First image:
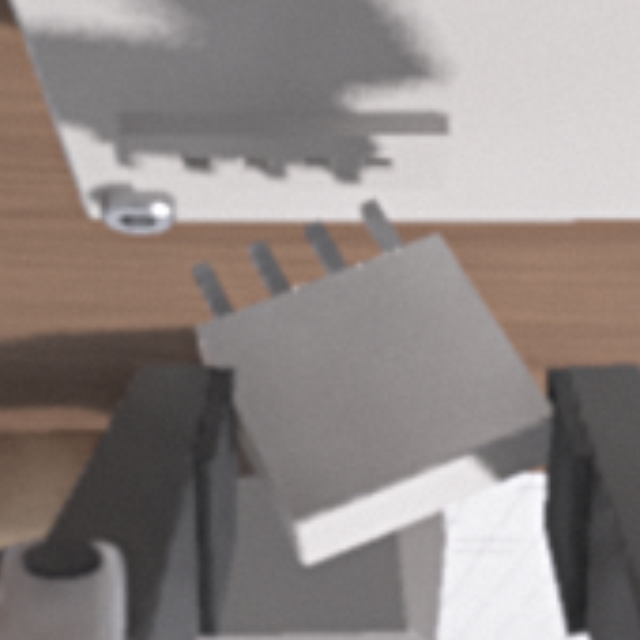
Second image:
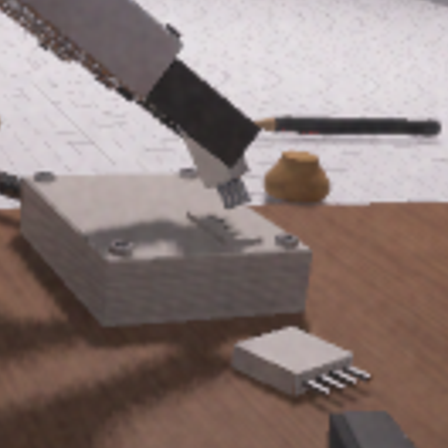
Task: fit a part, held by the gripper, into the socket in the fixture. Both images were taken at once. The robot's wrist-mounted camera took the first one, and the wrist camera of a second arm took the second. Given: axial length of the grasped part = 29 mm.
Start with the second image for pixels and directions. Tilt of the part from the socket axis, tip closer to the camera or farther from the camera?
closer
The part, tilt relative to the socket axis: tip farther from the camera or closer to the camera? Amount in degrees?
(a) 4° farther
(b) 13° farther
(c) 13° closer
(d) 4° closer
c
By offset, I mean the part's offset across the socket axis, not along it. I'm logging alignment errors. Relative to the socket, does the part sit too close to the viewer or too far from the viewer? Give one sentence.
It sits too far from the viewer.
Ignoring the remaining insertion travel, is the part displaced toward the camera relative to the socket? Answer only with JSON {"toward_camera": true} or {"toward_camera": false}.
{"toward_camera": false}
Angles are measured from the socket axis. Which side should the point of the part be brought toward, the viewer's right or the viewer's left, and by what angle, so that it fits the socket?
The viewer's left, 30°
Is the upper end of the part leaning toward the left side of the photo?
Yes
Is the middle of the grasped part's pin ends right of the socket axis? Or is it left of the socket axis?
right
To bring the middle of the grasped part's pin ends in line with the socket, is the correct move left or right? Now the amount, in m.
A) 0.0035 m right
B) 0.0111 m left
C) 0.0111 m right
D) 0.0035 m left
D
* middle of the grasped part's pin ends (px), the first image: (285, 238)
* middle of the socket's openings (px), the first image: (285, 164)
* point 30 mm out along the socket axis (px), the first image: (279, 516)
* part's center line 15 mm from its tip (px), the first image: (356, 363)
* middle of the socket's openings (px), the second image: (224, 223)
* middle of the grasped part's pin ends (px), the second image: (238, 206)
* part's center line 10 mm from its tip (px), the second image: (224, 173)
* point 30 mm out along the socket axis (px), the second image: (235, 120)
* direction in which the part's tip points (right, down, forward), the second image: [0.40, 0.92, -0.01]
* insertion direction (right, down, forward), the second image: [-0.08, 0.96, 0.27]
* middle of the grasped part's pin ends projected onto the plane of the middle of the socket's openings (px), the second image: (236, 223)
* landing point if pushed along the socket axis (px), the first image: (286, 182)
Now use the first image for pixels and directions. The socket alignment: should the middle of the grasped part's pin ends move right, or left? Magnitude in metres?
0.0001 m left
